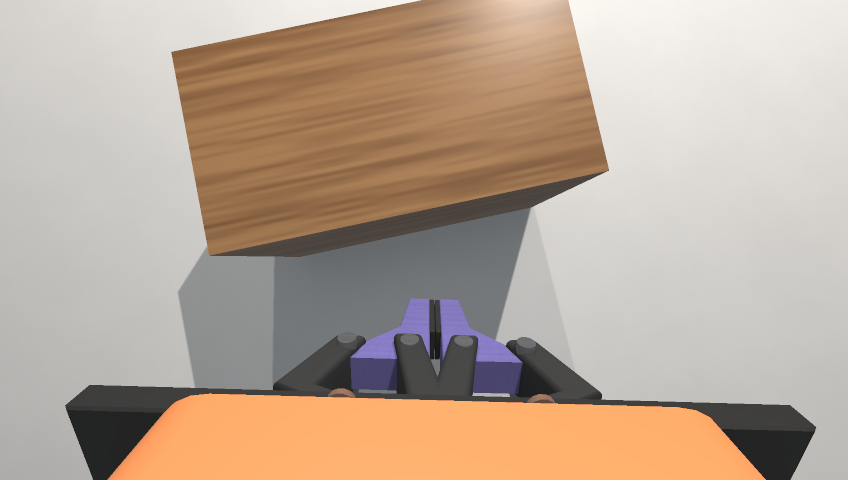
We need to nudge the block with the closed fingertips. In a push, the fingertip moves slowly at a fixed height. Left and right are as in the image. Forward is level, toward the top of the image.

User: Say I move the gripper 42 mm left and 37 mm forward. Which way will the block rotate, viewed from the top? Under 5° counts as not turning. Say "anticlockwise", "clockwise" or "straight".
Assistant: clockwise
